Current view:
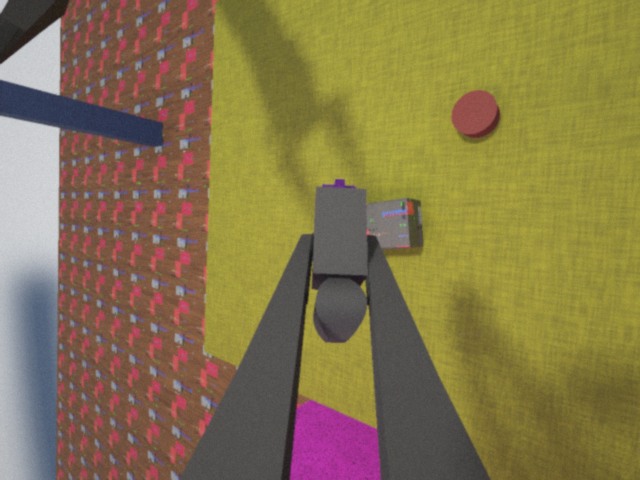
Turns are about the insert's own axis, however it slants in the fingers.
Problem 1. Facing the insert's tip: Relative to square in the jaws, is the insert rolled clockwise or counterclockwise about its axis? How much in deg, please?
Counterclockwise, 5°
